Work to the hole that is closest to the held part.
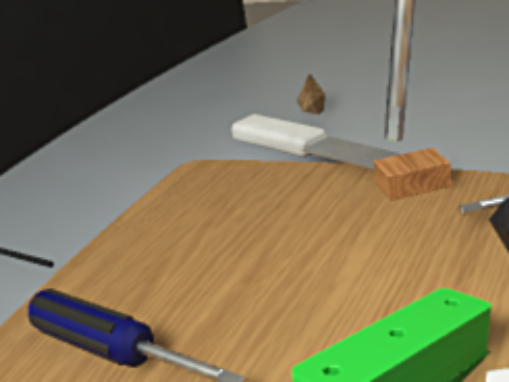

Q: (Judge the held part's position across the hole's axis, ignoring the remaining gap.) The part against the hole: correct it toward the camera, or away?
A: away

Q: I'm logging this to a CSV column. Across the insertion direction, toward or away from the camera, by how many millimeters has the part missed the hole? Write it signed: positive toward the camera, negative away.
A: 4.3

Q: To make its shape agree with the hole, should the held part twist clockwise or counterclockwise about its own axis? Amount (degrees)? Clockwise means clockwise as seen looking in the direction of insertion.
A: Can't tell exactly from this view: probably between 9° clockwise and 41° counterclockwise. I'd look again from closer, or from another side.

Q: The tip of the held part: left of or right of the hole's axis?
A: Left

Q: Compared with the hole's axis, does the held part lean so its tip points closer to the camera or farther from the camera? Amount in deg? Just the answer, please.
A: 0°
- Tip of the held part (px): (393, 139)
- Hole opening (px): (397, 332)
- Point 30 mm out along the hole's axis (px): (401, 244)
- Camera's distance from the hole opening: 23.4 cm
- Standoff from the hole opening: 63.2 mm
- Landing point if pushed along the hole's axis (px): (385, 338)
